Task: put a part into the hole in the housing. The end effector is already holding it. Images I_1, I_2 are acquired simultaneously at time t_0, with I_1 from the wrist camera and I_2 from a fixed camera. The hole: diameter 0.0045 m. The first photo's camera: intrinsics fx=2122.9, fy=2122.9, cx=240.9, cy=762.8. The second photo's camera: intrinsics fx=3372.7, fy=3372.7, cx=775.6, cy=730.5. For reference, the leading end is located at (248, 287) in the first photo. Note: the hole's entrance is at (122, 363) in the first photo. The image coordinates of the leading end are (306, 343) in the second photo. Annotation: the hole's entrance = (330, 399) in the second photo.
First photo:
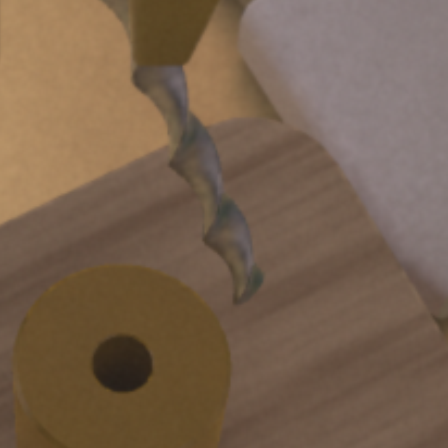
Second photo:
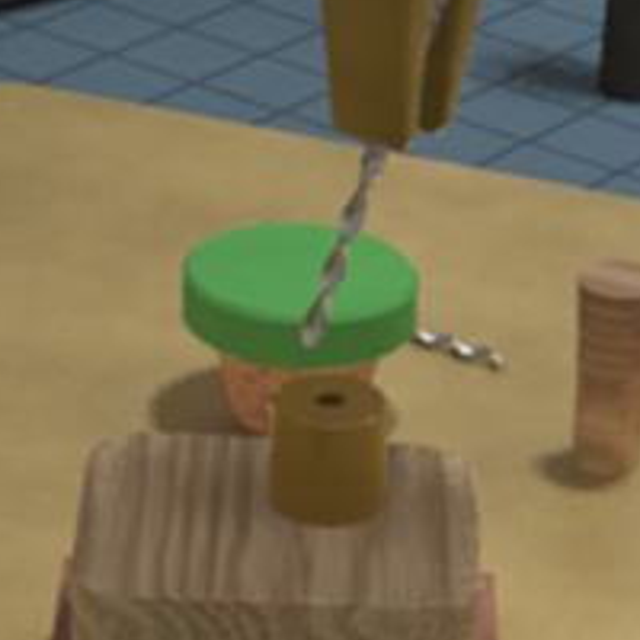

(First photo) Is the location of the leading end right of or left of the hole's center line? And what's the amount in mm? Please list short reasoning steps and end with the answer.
Leading end at (248, 287), hole at (122, 363)
Gap along the axis ≈ 12.0 mm
Pushed straight in, it lands at (234, 357)
Its miss has a component of 110.4 px right
Scale that way ≈ 13.41 px/mm
Offset = 110.4 / 13.41 = 8.2 mm
=> 8.2 mm right
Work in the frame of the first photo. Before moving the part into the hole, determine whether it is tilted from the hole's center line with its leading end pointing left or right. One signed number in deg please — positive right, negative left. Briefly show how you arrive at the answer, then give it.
Leading end at (248, 287)
20 mm back along its center line: (168, 101)
If it were straight, that would be at (277, 144)
The difference has a component of 113.4 px left
At about 16.53 px/mm, that's 113.4 / 16.53 = 6.9 mm
Its back end leans asin(6.9 / 20) = 20° that way, so its leading end points right
=> 20
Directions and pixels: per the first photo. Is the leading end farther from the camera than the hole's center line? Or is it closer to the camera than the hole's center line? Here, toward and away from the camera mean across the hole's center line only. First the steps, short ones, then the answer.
The first photo: leading end at (248, 287), hole at (122, 363)
The second photo: leading end at (306, 343), hole at (330, 399)
Let g be the gap along the axis, d the offset away from the first photo's camera, and s the offset to the right in the first photo
s ≈ 8.2 mm
In the first photo it looks 5.9 mm out along the axis: 0.39 g + 0.92 d - 0.06 s = 5.9
In the second photo it looks 7.3 mm out along the axis: 0.89 g - 0.26 d - 0.36 s = 7.3
Solving: g = 12.1 mm, d = 1.8 mm
=> Farther
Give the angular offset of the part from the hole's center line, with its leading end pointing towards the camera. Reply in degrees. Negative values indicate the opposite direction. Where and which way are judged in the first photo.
8
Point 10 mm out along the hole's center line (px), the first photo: (126, 306)
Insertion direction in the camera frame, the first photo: [-0.08, 0.21, 0.97]
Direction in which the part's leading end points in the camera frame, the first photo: [0.25, 0.37, 0.90]
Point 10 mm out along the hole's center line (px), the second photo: (332, 334)
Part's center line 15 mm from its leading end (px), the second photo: (343, 242)
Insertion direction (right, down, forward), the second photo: [-0.10, 0.85, 0.52]
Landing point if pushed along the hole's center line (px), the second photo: (304, 422)
